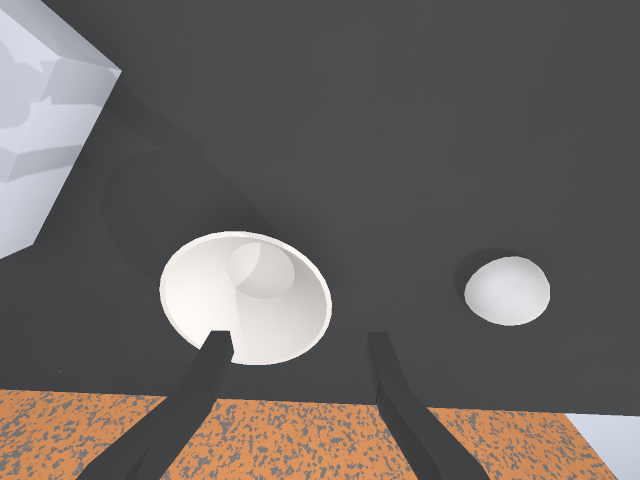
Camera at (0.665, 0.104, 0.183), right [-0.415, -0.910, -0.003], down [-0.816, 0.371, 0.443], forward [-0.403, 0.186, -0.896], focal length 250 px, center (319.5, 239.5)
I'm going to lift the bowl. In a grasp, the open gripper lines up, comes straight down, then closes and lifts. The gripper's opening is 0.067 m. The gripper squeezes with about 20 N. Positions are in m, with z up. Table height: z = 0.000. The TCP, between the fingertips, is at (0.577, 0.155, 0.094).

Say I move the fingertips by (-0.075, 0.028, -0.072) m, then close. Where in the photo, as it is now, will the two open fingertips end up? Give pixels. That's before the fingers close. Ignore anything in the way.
(277, 340) and (352, 340)

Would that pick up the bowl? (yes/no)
no
